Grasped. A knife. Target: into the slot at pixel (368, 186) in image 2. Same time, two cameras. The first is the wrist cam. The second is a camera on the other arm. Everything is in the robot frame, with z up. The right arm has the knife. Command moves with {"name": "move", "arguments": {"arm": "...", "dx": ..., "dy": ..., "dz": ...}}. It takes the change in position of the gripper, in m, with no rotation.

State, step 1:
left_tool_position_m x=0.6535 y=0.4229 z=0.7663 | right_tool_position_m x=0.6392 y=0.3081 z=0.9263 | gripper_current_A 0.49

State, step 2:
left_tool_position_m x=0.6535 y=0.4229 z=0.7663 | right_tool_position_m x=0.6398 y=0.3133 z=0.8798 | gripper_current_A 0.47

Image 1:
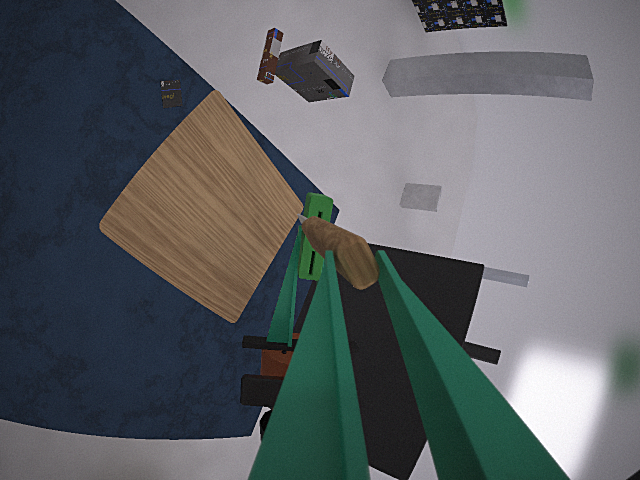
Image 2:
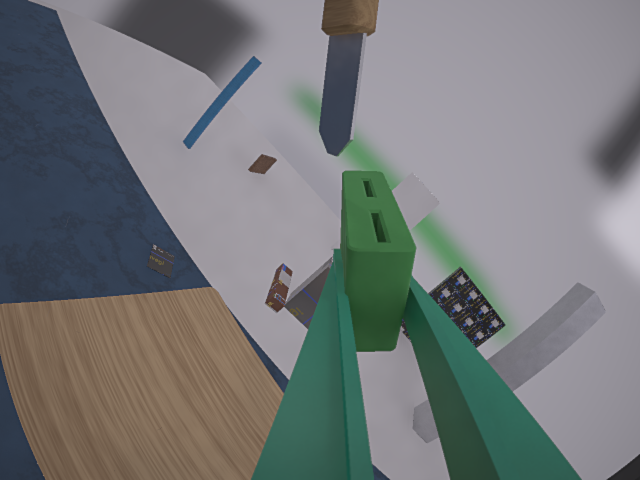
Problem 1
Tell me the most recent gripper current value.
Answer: 0.47 A
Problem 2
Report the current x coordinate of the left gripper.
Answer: 0.6535
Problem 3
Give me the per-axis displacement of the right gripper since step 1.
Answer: x=0.0006 y=0.0052 z=-0.0465
